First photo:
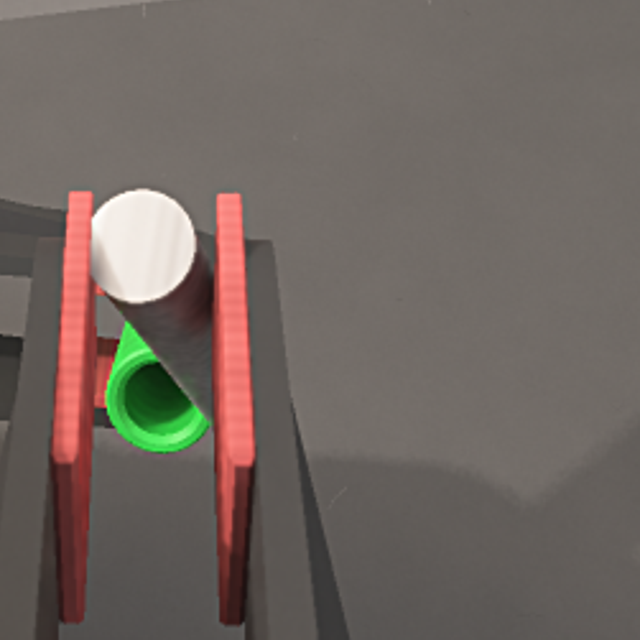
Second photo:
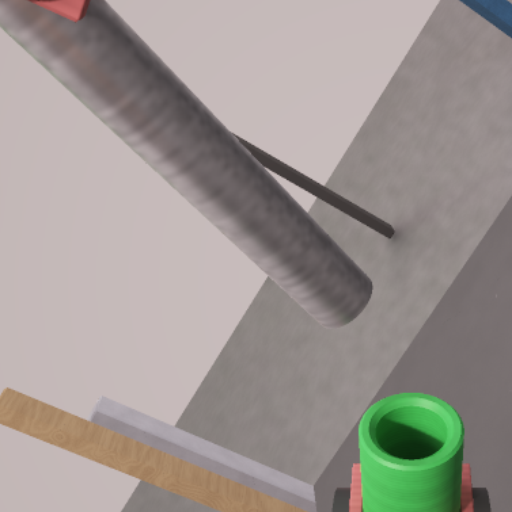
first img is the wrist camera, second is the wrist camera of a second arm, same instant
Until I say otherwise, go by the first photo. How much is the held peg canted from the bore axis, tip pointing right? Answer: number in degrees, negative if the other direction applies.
9
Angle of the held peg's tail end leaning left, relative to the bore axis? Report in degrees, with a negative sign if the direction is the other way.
9
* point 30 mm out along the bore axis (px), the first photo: [134, 529]
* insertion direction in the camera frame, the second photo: [0.00, 0.81, 0.59]
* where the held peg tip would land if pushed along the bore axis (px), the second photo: [349, 380]
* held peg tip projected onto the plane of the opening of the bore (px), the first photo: [238, 345]
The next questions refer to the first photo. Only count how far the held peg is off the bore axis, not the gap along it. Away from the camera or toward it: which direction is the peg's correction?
Away from the camera.
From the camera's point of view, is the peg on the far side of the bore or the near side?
The near side
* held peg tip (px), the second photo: [344, 300]
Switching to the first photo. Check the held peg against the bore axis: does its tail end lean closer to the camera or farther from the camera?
closer
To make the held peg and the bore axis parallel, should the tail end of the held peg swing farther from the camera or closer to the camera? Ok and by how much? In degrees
32° farther
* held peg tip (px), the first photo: [234, 393]
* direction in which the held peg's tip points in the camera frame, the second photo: [0.53, 0.59, 0.60]
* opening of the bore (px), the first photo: [160, 401]
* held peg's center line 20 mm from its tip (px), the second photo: [238, 195]
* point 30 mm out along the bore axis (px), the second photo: [411, 225]
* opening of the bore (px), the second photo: [411, 427]
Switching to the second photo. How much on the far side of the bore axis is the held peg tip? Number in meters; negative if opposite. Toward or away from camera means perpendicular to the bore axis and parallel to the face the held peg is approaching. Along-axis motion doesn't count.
0.009
